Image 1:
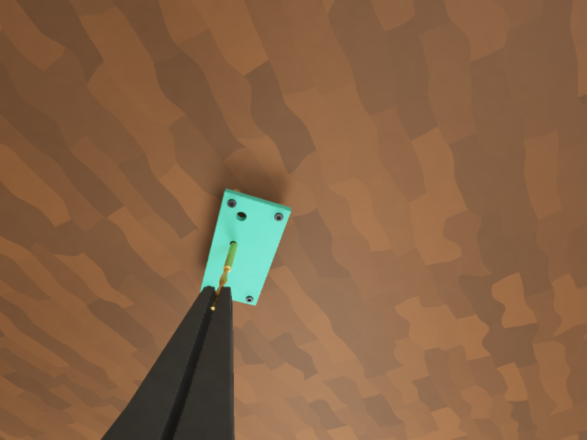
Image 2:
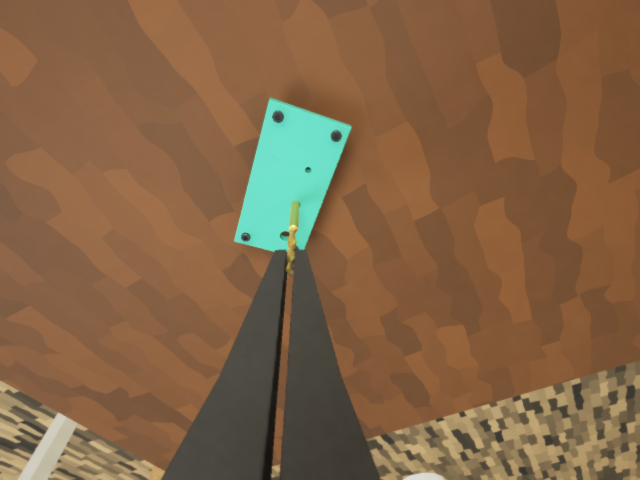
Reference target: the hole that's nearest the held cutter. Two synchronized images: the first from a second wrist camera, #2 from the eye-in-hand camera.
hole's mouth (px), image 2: [296, 205]
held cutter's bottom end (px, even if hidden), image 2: [295, 204]
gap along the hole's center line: 0 mm
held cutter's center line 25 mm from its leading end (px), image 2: [293, 231]
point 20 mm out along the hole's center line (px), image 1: [227, 264]
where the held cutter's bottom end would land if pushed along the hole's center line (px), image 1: [234, 244]
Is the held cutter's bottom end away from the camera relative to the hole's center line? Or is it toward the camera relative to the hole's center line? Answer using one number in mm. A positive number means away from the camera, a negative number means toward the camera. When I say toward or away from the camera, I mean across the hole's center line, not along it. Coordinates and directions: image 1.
0
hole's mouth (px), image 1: [233, 243]
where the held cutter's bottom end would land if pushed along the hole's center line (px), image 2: [295, 203]
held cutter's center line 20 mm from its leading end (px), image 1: [228, 265]
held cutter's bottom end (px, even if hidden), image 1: [234, 244]
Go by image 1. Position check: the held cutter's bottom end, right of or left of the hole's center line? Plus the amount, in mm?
1 mm right
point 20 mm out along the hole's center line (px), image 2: [295, 225]
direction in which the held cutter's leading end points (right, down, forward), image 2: [-0.02, -0.58, 0.81]
